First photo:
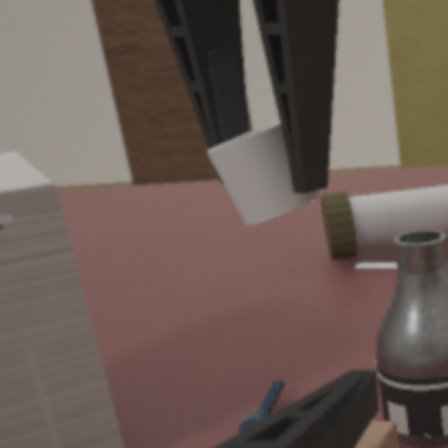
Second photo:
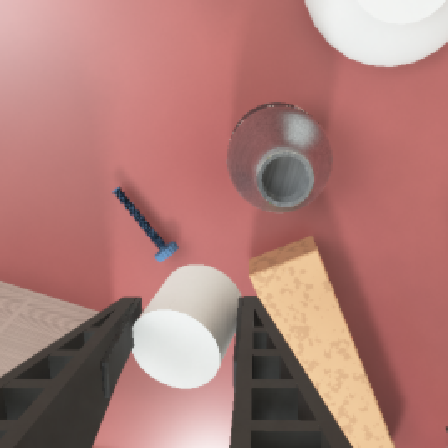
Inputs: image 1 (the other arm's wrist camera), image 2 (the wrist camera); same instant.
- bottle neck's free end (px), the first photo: (420, 237)
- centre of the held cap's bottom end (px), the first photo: (284, 208)
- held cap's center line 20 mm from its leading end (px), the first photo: (249, 140)
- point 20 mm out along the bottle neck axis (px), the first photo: (413, 171)
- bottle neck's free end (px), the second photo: (285, 179)
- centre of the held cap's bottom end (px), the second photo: (203, 301)
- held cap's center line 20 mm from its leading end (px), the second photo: (176, 346)
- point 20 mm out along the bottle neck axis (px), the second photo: (290, 194)
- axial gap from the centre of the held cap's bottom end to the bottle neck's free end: 13.8 mm
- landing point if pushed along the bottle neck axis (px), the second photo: (207, 282)
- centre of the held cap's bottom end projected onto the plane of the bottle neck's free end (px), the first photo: (292, 255)

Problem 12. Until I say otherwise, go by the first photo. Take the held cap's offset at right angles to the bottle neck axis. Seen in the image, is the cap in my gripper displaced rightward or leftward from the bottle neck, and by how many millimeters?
Leftward, 36.6 mm

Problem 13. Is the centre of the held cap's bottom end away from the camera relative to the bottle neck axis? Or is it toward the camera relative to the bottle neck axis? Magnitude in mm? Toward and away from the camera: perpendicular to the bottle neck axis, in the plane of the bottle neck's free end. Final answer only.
toward, 4.3 mm

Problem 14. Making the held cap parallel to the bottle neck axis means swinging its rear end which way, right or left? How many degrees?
right, 18 deg

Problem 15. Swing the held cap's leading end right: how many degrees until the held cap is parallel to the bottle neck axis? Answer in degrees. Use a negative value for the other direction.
-18

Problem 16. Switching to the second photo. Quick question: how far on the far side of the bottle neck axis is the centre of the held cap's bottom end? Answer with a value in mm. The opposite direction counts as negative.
30.4

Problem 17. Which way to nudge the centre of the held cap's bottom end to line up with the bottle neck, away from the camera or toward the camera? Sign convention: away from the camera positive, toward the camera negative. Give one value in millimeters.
-30.4
